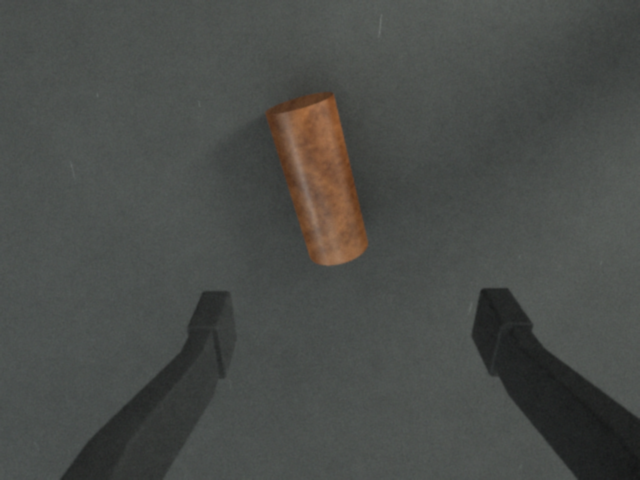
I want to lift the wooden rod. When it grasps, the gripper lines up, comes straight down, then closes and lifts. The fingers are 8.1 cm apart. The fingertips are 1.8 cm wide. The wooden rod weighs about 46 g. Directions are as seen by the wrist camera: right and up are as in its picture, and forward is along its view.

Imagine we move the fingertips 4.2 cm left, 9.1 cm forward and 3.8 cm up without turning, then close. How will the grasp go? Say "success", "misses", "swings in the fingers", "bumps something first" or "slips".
bumps something first

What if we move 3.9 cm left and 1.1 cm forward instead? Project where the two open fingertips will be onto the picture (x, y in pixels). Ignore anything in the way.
(133, 310) and (355, 307)

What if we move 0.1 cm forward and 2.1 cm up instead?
(234, 252) and (474, 250)
